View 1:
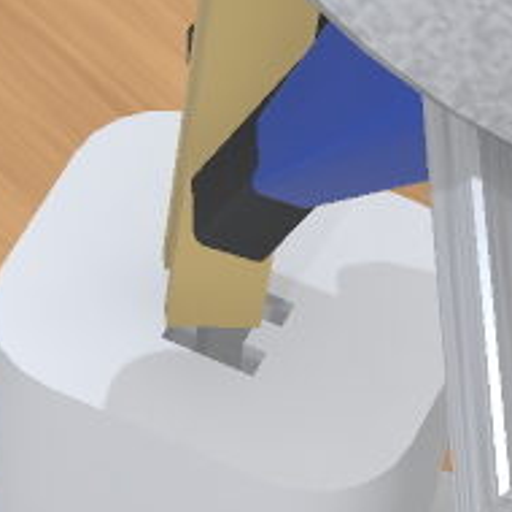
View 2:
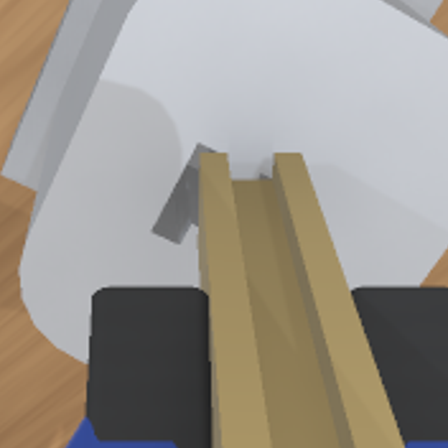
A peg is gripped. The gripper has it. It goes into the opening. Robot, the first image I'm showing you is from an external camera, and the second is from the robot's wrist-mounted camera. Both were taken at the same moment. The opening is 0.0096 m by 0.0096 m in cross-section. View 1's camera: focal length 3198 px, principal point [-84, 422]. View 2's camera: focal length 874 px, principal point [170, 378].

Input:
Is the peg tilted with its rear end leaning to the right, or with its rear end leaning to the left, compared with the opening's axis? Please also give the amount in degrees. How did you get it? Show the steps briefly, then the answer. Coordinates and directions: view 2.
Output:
Tip at [247, 200]
30 mm back along its center line: [283, 392]
If it were straight, that would be at [302, 387]
The difference has a component of 19.7 px to the left
At about 16.22 px/mm, that's 19.7 / 16.22 = 1.2 mm
Its rear end leans asin(1.2 / 30) = 2° that way, so its tip points to the right
Answer: 2 degrees left

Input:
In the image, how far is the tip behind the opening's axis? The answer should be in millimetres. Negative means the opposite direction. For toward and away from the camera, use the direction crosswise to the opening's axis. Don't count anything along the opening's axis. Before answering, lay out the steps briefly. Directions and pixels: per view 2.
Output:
View 2: tip at [247, 200], opening at [219, 210]
View 1: tip at [211, 287], opening at [228, 320]
Let g be the gap along the axis, d the offset away from view 2's camera, and s the offset to the right in view 2
s ≈ 2.7 mm
In view 2 it looks -0.2 mm out along the axis: 0.4 g + 0.92 d - 0.04 s = -0.2
In view 1 it looks 2.8 mm out along the axis: 0.6 g + 0.33 d + 0.73 s = 2.8
Solving: g = 1.9 mm, d = -0.9 mm
Answer: -0.9

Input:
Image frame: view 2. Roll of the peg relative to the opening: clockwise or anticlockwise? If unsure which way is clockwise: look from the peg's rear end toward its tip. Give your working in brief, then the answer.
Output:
Across its tip, its midline runs from [198, 200] to [297, 200]
Matched to the opening, that would run from [204, 179] to [290, 221]
So it's rolled about 27° anticlockwise
Answer: anticlockwise

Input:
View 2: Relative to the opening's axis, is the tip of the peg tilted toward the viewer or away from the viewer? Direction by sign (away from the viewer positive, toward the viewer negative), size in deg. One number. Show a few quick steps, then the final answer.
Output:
Tip at [247, 200]
30 mm back along its center line: [283, 392]
If it were straight, that would be at [302, 387]
The difference has a component of 0.2 px toward the viewer
At about 13.02 px/mm, that's 0.2 / 13.02 = 0.0 mm
Its rear end leans asin(0.0 / 30) = 0° that way
Answer: 0

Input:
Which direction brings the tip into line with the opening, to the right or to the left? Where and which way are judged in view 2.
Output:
left

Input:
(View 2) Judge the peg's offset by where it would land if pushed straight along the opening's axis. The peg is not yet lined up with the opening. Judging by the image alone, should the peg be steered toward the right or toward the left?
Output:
Toward the left

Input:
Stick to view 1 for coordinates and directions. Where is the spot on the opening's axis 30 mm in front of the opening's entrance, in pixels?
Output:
[257, 116]

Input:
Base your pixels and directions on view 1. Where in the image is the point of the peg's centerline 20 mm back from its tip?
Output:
[232, 160]

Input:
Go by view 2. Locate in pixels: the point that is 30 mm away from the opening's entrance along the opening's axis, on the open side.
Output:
[259, 393]

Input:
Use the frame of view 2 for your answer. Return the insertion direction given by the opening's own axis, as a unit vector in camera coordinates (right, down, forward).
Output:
[-0.04, -0.56, 0.83]

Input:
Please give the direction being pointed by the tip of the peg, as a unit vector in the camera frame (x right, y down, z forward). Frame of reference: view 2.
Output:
[0.00, -0.57, 0.82]

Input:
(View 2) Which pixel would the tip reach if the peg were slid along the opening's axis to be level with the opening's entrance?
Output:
[245, 192]

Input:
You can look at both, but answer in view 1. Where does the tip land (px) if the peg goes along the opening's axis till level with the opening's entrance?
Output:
[209, 300]

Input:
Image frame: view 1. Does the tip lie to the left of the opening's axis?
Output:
yes

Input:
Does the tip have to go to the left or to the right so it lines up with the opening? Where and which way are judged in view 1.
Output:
right
